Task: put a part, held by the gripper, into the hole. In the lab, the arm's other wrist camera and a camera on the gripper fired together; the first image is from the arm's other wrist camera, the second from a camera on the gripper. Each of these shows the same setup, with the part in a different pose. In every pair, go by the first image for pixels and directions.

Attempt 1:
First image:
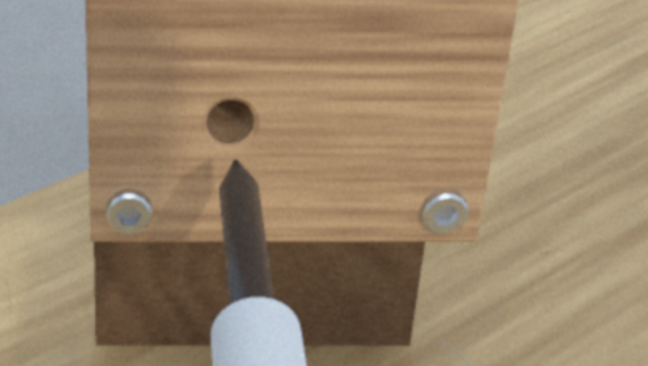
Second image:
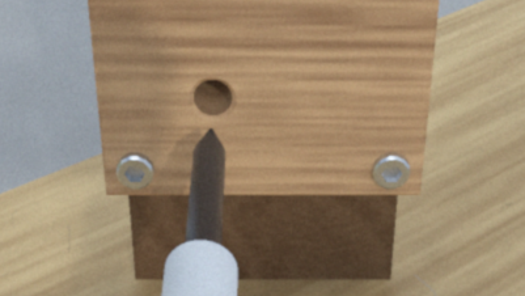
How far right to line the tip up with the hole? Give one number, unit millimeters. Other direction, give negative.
0

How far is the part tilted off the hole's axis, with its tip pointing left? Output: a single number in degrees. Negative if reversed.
0

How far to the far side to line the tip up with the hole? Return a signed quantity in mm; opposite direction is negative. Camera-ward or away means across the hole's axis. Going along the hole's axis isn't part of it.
0
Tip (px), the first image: (235,162)
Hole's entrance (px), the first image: (230,124)
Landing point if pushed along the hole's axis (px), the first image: (231,123)
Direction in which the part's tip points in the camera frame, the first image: [0.00, -0.63, 0.77]

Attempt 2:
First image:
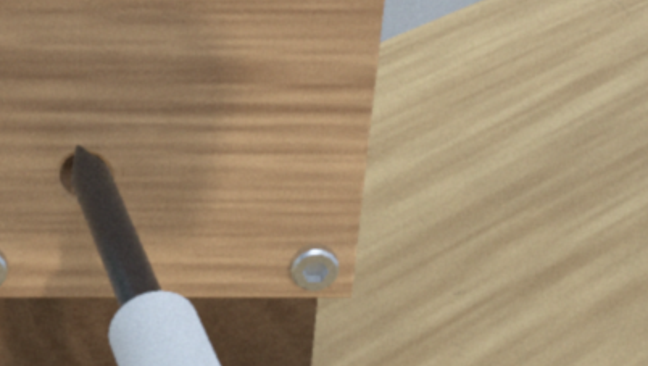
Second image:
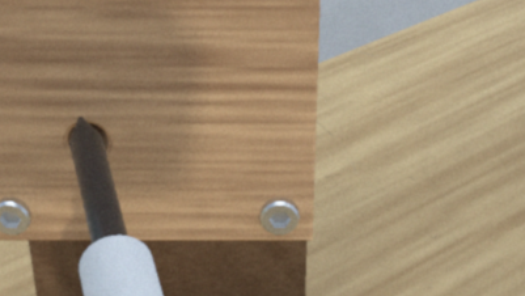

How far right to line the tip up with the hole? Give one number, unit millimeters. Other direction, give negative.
1

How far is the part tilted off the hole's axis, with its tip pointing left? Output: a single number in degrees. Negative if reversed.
14

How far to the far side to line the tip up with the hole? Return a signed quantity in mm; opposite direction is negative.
4
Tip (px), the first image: (78,147)
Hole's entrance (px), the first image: (84,177)
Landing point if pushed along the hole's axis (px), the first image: (78,146)
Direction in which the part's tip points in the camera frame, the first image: [-0.23, -0.65, 0.73]
